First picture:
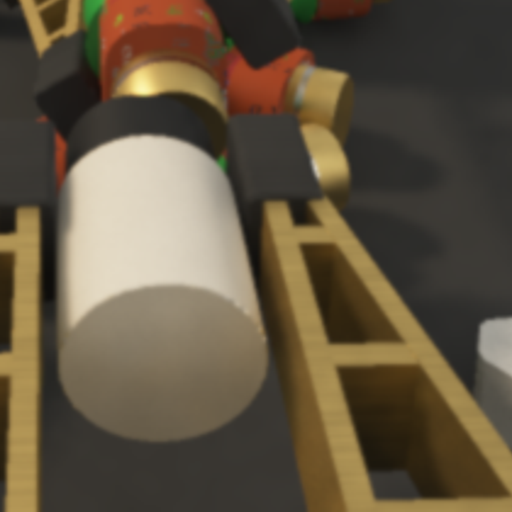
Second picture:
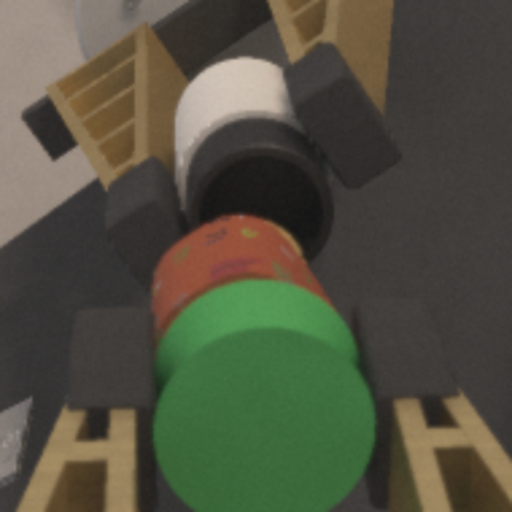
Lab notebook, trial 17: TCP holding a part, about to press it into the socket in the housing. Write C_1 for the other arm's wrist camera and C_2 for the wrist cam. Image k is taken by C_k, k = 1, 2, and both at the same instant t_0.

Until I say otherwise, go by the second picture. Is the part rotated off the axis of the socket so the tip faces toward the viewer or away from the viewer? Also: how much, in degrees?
0°
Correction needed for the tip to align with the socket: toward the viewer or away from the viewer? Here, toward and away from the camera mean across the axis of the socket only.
toward
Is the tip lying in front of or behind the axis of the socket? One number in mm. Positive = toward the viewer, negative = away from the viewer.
-5.7
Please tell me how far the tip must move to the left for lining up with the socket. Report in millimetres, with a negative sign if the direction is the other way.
-4.6
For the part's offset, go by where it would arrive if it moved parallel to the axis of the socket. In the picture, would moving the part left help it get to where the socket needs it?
No
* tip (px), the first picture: (172, 137)
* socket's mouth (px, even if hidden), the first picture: (138, 153)
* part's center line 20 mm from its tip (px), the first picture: (161, 72)
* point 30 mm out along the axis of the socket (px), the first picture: (126, 54)
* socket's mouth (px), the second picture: (261, 214)
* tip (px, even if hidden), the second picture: (242, 274)
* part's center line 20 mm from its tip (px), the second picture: (251, 337)
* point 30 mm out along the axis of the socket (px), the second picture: (277, 301)
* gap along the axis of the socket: 8.4 mm
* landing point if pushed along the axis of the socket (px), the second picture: (239, 251)
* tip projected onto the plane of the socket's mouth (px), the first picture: (177, 168)
